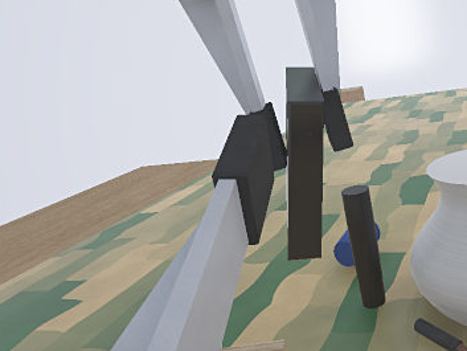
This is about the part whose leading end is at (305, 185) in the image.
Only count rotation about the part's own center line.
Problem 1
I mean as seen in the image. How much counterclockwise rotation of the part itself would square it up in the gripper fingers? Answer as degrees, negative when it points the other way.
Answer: 16
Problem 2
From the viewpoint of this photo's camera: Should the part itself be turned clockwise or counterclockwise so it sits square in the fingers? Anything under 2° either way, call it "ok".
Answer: counterclockwise
